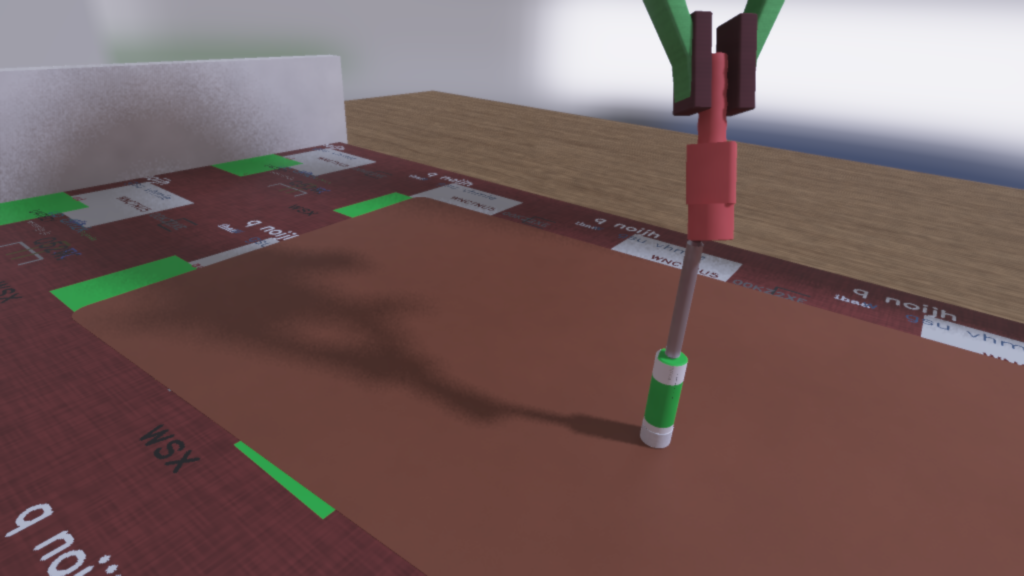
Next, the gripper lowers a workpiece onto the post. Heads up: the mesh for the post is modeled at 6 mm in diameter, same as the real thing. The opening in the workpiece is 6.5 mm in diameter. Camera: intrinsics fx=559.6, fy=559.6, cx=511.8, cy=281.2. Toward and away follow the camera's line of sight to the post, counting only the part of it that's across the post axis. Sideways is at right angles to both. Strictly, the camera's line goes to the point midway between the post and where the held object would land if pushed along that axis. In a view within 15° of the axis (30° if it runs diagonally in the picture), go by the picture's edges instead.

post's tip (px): (695, 240)
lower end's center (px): (710, 239)
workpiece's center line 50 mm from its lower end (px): (712, 94)
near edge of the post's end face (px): (695, 242)
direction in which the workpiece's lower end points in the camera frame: [0.03, 0.99, 0.12]
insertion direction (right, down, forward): [-0.05, 0.89, 0.44]
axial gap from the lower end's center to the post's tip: 2.7 mm
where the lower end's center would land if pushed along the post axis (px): (708, 246)
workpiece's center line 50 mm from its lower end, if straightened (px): (742, 93)
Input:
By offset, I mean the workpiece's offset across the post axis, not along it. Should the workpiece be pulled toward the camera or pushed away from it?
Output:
pushed
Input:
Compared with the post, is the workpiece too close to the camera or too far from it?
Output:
Too close
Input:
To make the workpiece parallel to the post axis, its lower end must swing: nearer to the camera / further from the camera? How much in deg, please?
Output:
further, 17°
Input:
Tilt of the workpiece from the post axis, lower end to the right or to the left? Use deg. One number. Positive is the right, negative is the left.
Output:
11
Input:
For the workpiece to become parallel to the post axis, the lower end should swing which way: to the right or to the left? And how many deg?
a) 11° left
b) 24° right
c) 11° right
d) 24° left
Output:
a
